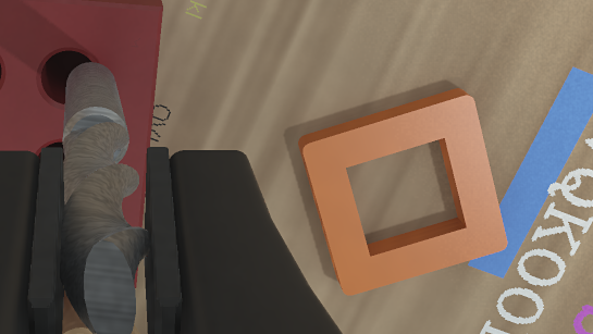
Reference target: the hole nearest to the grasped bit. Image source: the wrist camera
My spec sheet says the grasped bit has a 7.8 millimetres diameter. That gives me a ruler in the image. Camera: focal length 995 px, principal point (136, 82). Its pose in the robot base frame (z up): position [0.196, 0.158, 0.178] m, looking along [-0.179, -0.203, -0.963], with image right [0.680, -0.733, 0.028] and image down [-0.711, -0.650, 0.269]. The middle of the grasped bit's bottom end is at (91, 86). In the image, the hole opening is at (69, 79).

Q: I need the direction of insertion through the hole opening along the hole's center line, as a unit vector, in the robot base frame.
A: [0.00, 0.00, -1.00]

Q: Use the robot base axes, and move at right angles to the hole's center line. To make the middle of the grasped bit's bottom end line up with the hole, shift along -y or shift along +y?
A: +y

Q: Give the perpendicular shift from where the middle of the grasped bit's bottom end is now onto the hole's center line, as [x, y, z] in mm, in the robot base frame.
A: [-2.3, 2.7, 0.0]

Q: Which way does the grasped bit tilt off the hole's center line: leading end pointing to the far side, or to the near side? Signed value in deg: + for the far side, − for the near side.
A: 7

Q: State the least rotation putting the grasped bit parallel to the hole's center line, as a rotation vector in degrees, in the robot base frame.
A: [3, -6, 0]

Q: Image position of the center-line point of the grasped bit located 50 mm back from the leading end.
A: (97, 159)

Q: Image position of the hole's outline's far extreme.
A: (66, 106)

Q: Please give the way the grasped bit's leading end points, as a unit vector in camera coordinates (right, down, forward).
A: [-0.06, -0.16, 0.99]

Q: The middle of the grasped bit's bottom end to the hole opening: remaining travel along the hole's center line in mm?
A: 3.5 mm

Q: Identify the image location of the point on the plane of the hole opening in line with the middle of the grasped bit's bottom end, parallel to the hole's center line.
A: (91, 80)
